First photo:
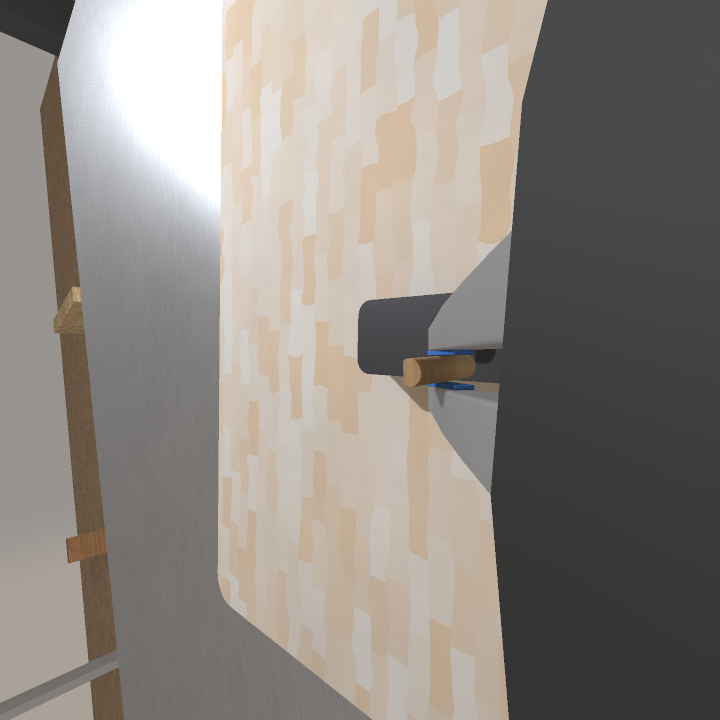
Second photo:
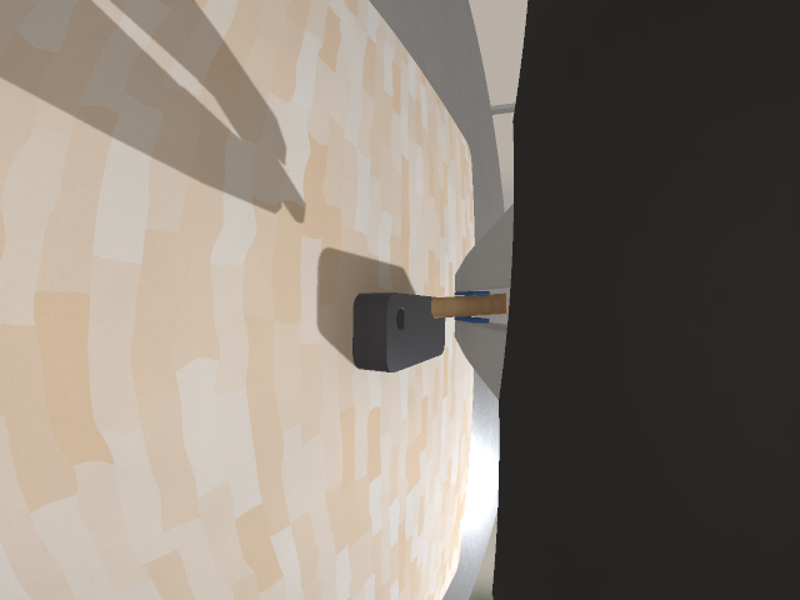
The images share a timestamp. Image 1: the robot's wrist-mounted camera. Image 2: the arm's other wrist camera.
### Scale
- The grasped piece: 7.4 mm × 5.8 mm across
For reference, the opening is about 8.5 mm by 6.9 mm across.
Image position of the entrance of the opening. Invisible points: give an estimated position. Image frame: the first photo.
[482, 351]
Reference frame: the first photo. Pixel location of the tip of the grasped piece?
[464, 365]
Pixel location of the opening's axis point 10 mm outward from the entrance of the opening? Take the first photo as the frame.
[467, 351]
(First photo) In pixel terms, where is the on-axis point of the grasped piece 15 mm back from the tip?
[436, 369]
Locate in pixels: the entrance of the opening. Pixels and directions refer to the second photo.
[401, 319]
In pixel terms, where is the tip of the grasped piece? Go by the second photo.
[434, 307]
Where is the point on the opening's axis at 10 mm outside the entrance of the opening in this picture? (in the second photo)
[425, 319]
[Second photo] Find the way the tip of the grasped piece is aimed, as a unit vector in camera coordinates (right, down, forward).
[-0.91, 0.06, 0.40]
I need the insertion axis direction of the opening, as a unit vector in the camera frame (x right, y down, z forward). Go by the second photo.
[-0.91, 0.00, 0.42]
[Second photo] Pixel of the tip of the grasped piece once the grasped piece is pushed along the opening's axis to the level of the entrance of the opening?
[400, 307]
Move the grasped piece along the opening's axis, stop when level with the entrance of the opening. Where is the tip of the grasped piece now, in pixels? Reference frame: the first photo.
[485, 365]
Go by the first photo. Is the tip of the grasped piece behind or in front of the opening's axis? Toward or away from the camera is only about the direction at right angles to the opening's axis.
in front
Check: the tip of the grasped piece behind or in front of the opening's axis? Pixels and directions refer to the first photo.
in front
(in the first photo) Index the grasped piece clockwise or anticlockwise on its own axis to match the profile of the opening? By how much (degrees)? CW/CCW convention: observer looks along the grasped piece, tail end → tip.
clockwise, 1.8°
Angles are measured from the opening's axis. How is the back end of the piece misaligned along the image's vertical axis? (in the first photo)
Tilted down
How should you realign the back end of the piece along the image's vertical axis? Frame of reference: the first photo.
Tilt it up
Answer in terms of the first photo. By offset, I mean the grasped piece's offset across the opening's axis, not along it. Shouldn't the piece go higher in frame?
Yes
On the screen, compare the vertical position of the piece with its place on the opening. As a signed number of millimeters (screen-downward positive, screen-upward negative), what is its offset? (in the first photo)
+4.5 mm
